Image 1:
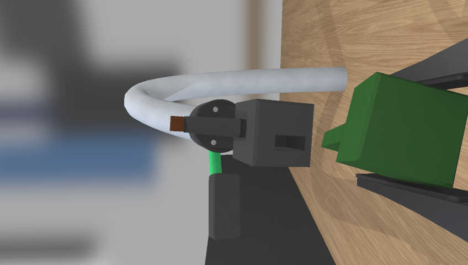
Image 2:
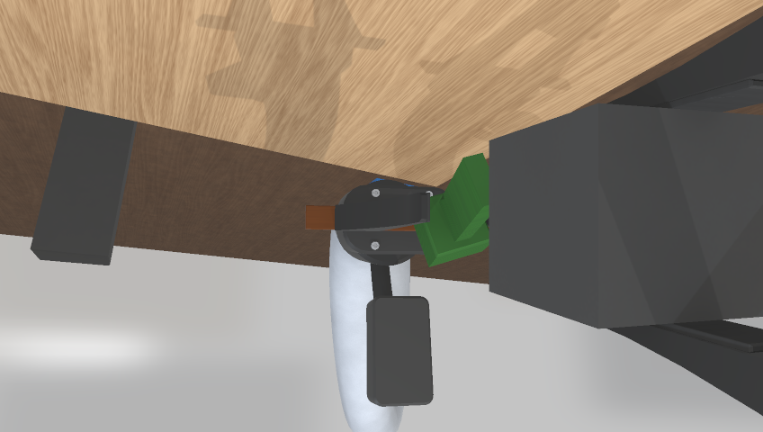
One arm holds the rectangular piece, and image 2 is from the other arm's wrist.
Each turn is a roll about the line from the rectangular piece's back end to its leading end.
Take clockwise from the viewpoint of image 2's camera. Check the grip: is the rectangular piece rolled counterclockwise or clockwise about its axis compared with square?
Counterclockwise
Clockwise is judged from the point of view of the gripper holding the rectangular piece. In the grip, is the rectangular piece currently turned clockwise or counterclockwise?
Clockwise
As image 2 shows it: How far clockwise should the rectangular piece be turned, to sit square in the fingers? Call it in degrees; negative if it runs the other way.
15
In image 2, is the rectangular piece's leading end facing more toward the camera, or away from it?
Toward
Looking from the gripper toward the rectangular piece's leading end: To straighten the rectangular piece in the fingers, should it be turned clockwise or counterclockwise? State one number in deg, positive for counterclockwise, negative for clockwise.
15
